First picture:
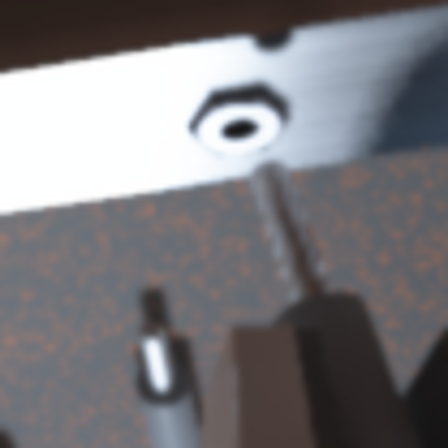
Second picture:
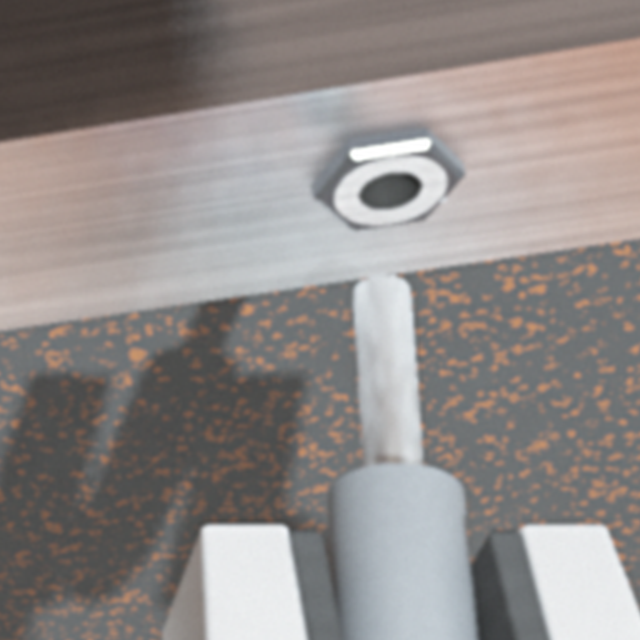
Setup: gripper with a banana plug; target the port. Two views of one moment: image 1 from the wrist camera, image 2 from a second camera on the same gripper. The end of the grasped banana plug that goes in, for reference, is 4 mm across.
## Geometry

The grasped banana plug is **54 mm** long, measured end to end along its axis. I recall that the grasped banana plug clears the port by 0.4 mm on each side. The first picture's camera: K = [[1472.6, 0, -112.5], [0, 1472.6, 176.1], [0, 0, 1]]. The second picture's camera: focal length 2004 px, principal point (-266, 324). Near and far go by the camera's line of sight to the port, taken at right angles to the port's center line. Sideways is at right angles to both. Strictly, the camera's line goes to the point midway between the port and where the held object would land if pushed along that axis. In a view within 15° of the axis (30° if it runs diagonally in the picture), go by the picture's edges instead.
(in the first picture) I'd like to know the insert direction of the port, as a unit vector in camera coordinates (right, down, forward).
[0.00, -0.81, 0.58]
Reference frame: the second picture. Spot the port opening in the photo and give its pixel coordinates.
(390, 190)
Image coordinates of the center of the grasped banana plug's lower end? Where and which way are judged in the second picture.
(381, 285)
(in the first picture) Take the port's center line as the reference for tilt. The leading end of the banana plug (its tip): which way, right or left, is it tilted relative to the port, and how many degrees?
Left, 7°
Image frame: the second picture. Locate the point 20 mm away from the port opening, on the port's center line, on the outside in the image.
(445, 415)
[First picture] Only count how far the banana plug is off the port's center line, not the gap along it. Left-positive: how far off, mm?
-2 mm
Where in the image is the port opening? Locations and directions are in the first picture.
(239, 129)
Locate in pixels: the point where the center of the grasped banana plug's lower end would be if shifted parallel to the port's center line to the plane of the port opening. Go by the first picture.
(256, 114)
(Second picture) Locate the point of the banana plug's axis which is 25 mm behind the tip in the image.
(401, 587)
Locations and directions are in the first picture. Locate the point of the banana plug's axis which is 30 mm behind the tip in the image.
(358, 429)
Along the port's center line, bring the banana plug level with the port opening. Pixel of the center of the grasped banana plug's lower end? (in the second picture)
(364, 212)
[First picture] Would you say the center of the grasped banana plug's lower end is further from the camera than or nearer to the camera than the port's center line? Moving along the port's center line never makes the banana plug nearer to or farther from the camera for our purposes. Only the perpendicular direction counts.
Nearer
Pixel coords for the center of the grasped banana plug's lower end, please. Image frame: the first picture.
(266, 167)
